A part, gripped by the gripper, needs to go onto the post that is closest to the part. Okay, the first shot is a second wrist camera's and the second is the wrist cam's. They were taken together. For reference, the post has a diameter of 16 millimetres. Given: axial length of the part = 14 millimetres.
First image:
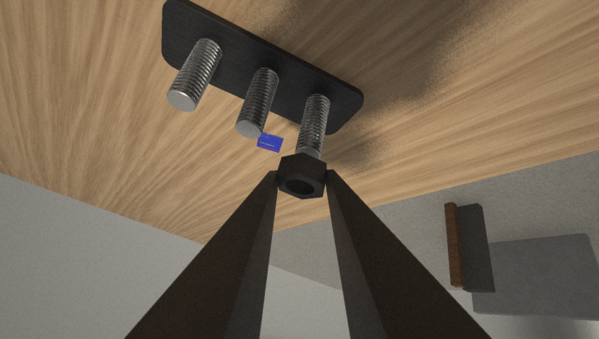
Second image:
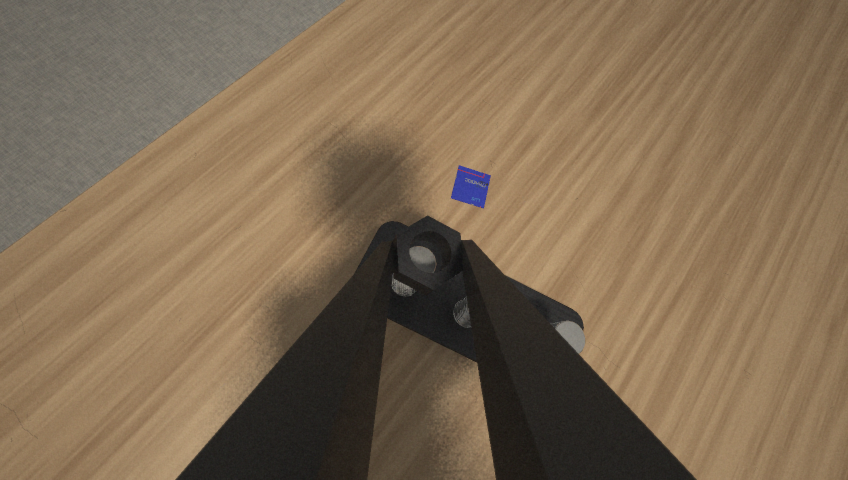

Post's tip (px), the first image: [307, 155]
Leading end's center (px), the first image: [304, 167]
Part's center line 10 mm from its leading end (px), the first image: [301, 181]
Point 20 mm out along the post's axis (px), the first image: [301, 184]
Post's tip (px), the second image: [419, 262]
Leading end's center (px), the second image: [423, 259]
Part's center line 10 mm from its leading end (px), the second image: [428, 254]
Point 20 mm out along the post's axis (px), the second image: [428, 250]
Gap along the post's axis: 8.8 mm
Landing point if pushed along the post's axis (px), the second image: [419, 264]
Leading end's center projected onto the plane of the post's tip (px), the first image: [307, 154]
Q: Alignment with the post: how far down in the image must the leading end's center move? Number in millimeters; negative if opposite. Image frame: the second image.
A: -1.0
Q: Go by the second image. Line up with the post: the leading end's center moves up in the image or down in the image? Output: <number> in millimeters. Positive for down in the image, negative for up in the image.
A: -1.0
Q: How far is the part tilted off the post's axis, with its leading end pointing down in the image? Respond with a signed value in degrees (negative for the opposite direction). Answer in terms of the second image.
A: -1
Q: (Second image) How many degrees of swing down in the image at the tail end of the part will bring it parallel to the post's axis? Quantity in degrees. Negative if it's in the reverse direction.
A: -1
